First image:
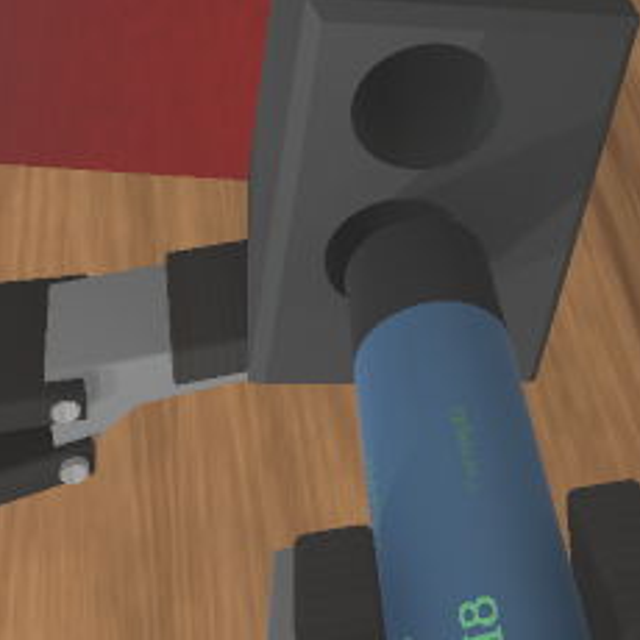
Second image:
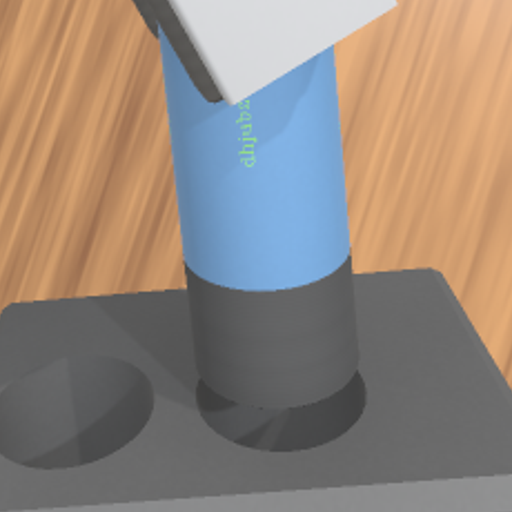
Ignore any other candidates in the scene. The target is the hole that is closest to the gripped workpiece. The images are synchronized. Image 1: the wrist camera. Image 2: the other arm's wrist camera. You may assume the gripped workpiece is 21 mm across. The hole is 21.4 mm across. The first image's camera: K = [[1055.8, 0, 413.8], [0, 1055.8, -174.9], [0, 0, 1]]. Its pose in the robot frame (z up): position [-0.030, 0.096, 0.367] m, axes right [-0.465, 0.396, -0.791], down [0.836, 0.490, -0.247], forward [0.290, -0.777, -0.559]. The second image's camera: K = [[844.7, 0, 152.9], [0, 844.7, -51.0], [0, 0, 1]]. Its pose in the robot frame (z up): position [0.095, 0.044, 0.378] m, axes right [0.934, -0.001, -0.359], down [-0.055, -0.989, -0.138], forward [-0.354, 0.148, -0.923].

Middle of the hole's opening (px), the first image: (396, 255)
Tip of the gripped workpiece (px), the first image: (416, 271)
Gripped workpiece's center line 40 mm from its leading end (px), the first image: (469, 551)
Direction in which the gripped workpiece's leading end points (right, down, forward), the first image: [-0.14, -0.39, 0.91]
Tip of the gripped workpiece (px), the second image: (276, 356)
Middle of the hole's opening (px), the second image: (279, 390)
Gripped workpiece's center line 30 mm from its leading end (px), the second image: (254, 133)
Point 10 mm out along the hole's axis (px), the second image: (272, 316)
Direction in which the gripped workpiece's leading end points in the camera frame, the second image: [0.11, 0.99, 0.13]
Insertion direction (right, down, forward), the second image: [0.11, 0.99, 0.13]
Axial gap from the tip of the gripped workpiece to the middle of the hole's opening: 2.9 mm
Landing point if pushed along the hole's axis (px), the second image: (278, 377)
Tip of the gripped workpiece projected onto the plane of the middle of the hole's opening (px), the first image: (413, 255)

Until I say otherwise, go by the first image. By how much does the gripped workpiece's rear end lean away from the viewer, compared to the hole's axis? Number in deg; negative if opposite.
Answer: 0

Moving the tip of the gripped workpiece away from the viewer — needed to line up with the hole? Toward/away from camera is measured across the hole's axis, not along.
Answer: No

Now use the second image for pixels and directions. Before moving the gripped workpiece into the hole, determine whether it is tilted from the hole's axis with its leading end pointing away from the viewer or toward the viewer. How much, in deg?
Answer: 0 deg

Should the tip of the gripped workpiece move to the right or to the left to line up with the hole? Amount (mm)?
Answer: 0.0 mm

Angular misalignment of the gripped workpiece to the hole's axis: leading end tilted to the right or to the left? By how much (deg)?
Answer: 0 deg

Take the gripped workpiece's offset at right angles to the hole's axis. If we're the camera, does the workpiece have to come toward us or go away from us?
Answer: toward us

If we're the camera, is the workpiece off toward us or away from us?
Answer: away from us
